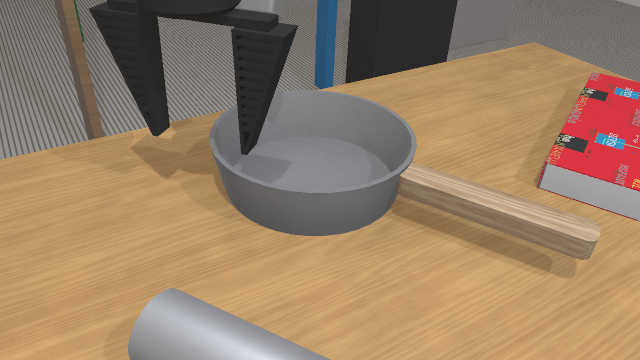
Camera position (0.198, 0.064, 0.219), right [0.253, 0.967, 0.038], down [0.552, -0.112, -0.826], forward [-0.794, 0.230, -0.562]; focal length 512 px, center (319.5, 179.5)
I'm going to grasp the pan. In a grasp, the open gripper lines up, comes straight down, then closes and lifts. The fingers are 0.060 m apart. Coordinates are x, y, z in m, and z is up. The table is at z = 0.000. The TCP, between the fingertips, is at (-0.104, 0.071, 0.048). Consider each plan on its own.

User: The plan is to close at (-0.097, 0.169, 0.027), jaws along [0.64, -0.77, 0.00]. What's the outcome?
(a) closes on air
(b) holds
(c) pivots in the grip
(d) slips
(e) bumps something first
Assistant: a

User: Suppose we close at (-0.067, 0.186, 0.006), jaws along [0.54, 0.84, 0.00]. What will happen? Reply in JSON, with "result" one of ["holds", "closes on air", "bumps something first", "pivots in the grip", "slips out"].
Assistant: {"result": "bumps something first"}

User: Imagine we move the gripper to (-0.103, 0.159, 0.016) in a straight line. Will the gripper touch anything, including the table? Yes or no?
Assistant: Yes

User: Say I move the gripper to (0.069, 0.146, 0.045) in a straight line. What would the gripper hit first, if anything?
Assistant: Nothing
